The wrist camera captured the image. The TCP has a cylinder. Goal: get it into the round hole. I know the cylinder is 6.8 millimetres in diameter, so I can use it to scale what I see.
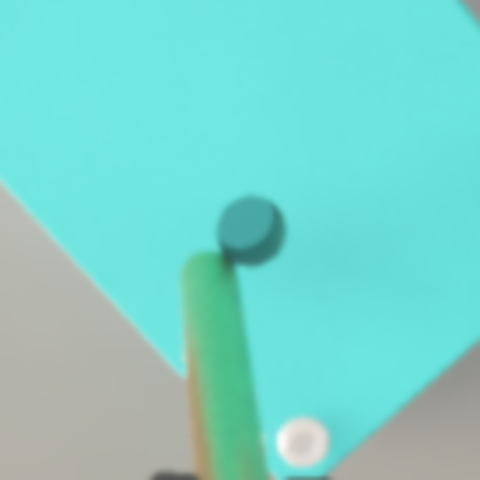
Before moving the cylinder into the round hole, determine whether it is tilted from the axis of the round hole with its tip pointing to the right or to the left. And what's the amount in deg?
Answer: 1° right
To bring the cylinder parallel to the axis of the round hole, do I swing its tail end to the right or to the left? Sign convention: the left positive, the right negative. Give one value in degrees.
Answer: -1
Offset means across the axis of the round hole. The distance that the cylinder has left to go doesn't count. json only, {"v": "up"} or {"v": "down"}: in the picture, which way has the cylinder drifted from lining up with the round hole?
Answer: {"v": "down"}
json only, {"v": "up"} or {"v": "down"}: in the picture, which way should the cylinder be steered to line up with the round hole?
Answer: {"v": "up"}
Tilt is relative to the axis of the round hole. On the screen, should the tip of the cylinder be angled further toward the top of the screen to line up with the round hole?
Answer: No
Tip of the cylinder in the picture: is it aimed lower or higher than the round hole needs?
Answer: higher
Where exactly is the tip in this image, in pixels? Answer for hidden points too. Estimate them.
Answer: (208, 275)
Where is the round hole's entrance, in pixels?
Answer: (251, 231)
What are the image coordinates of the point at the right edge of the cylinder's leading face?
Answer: (229, 275)
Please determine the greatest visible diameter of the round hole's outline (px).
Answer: 73
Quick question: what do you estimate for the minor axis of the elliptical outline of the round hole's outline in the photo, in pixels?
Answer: 70
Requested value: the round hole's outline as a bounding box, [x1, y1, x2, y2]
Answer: [215, 194, 286, 267]
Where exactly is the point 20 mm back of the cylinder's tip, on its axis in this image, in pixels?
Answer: (216, 348)
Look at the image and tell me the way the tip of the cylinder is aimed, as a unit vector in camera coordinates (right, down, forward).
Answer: [-0.04, -0.56, 0.83]
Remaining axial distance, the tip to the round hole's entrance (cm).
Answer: Hard to tell when looking along the axis: roughly 0 to 0.8 cm. A side view would help.
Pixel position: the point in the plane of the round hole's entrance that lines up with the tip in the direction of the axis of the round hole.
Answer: (205, 268)
